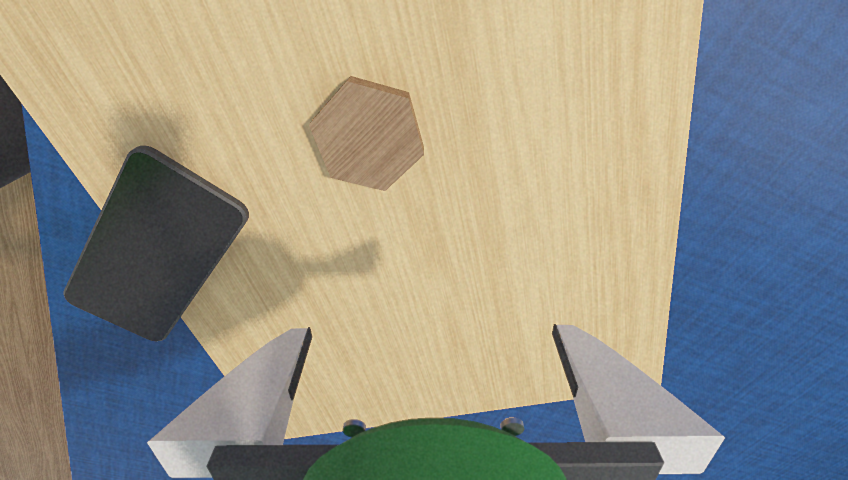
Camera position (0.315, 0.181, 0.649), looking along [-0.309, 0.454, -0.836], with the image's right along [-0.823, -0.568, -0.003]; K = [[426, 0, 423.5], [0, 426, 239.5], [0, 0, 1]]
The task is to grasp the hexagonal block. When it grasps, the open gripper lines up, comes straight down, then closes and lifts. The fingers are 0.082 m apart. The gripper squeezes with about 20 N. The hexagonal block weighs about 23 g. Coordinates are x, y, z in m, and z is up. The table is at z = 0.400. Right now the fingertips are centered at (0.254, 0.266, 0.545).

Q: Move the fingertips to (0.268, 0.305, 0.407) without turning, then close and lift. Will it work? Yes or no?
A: No

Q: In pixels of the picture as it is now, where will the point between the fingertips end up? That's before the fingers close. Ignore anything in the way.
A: (376, 200)

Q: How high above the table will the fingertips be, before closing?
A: 0.007 m

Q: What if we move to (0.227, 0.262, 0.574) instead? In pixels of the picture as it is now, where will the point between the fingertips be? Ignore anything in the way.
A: (512, 429)

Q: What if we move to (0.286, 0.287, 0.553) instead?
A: (312, 345)

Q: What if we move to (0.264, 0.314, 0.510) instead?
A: (349, 326)

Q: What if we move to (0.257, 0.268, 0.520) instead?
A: (420, 282)
